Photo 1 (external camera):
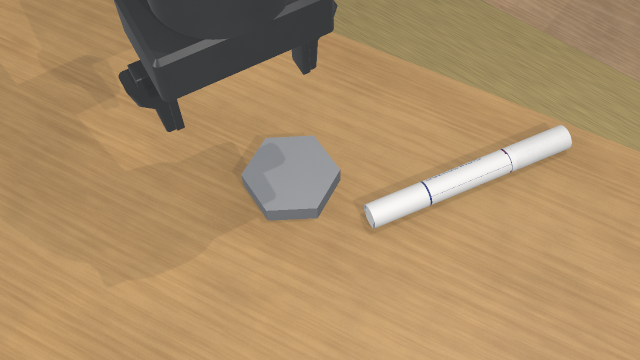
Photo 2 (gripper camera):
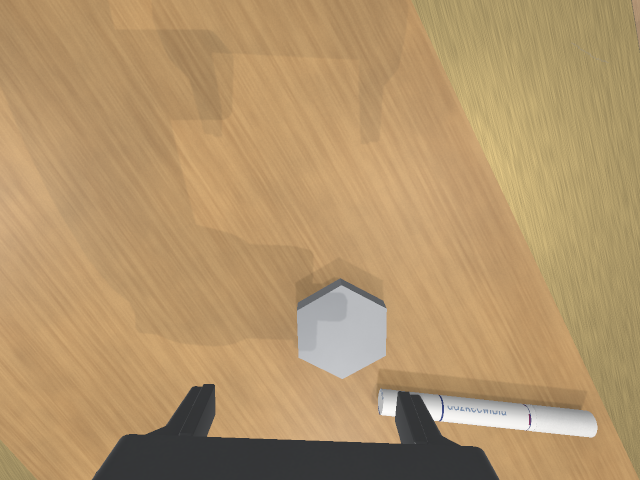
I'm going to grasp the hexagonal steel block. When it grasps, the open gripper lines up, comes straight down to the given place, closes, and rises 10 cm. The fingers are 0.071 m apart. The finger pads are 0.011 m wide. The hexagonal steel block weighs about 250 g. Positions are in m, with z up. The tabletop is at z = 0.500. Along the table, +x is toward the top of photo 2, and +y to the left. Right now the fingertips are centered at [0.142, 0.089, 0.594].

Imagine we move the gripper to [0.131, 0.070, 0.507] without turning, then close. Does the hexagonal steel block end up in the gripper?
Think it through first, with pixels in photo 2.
Open fingertips: [284, 325] and [398, 330]
Their height above the table: 0.007 m
Way in: clear.
The fingers overlap it by 0.006 m from their tips.
Width at the pads: 0.054 m
Once gripped, the pads press on it head-on.
Weight: about 250 g
Center of mass: [341, 328], 0.001 m horizontally from the middle of where it's gripped
The pads can hold that.
Answer: Yes.

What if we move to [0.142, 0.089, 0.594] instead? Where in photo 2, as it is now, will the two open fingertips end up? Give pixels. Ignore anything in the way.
[217, 399] and [397, 405]

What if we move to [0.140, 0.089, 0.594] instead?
[216, 405] and [395, 411]

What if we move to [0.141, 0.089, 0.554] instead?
[237, 349] and [379, 355]

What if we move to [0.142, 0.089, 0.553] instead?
[237, 346] and [379, 351]
